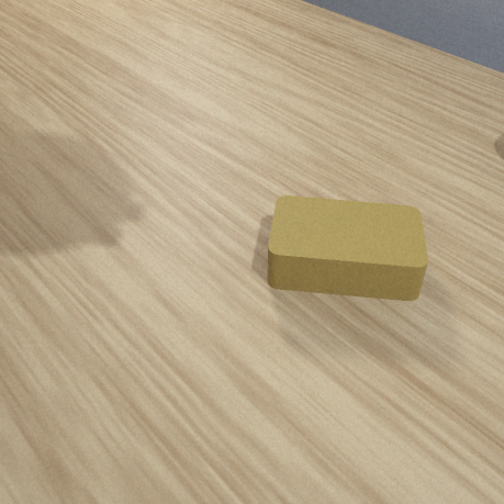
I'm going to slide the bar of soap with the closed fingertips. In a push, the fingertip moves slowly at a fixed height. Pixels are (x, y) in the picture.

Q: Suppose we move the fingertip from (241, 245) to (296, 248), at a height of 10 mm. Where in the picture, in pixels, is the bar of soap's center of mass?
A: (345, 245)

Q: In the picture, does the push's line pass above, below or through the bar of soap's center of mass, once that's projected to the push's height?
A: Through it

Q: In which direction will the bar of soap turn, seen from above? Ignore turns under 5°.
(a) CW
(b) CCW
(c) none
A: c
